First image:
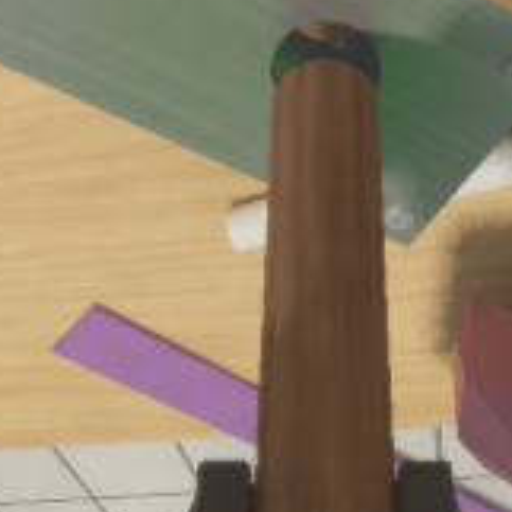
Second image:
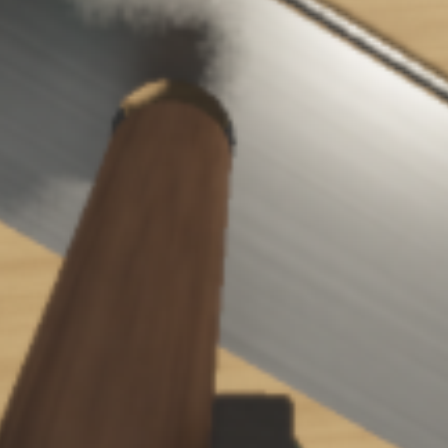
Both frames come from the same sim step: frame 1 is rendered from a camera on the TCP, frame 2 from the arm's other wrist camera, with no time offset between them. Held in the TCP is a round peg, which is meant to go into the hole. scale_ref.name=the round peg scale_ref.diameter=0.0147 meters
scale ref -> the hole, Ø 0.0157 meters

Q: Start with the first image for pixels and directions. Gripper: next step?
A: It's lined up and straight, so slide it straight in.
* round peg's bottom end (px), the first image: (324, 109)
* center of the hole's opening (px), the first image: (326, 74)
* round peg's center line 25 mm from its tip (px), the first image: (324, 241)
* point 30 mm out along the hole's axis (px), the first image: (319, 229)
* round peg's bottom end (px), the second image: (169, 161)
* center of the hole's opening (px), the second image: (172, 141)
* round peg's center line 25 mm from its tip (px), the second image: (148, 252)
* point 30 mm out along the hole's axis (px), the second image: (157, 237)
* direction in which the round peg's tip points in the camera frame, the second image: [-0.02, -0.16, 0.99]
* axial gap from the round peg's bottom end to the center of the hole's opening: 7 mm
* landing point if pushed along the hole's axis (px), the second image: (172, 141)
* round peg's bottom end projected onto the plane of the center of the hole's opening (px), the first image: (326, 74)
